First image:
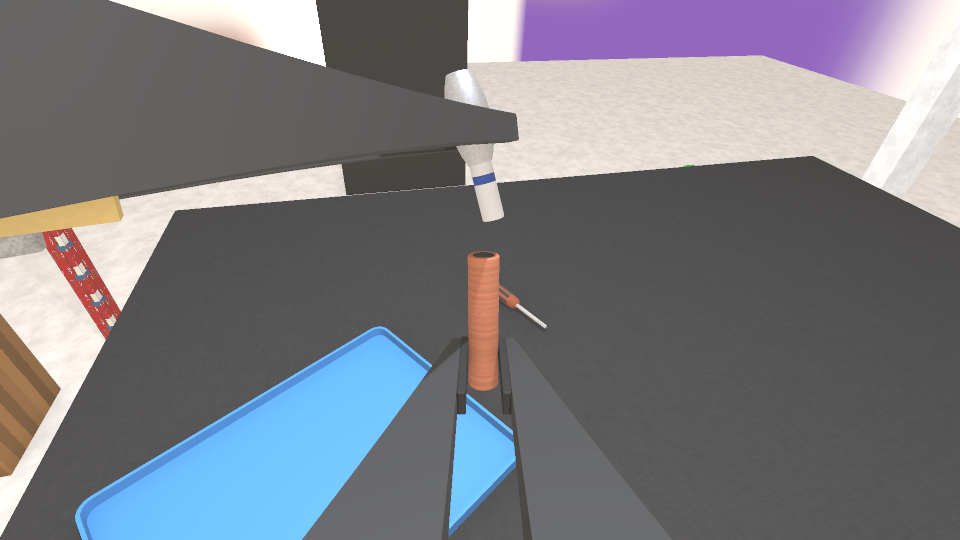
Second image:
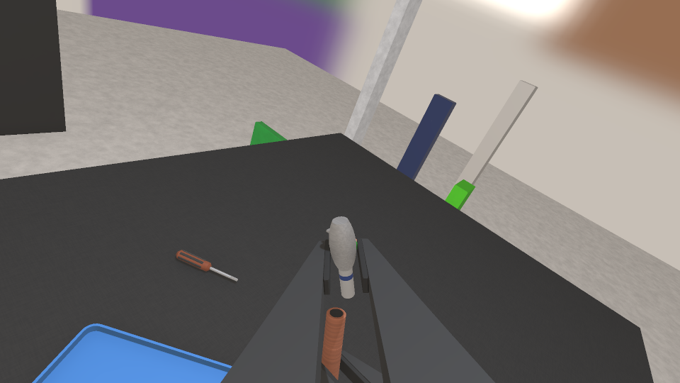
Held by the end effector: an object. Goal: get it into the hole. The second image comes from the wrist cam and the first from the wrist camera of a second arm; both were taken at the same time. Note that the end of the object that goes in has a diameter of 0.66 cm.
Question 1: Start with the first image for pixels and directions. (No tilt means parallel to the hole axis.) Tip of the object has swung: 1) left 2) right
2

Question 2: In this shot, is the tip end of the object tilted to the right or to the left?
It's tilted to the right.

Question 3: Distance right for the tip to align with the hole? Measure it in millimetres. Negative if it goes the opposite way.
-3

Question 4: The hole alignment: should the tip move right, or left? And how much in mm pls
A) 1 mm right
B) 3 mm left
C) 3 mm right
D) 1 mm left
B

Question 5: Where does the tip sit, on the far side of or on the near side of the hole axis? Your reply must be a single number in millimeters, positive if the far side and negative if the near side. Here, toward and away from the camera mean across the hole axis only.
-4

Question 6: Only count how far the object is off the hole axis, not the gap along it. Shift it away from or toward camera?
Away
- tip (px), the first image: (493, 218)
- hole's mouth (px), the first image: (483, 254)
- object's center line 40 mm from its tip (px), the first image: (459, 79)
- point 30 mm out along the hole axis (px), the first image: (483, 157)
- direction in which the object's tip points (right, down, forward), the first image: [0.24, 0.93, 0.27]
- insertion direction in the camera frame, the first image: [0.00, 0.96, 0.29]
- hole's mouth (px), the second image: (336, 313)
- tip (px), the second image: (348, 294)
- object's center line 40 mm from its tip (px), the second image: (340, 224)
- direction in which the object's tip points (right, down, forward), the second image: [0.10, 0.91, 0.41]
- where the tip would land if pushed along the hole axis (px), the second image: (345, 315)
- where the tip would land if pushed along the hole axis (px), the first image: (493, 257)

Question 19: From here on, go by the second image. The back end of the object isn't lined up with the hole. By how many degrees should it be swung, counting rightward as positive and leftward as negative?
+10.5°

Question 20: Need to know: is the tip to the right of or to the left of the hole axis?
right

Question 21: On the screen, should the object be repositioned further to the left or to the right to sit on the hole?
It should be repositioned further to the left.
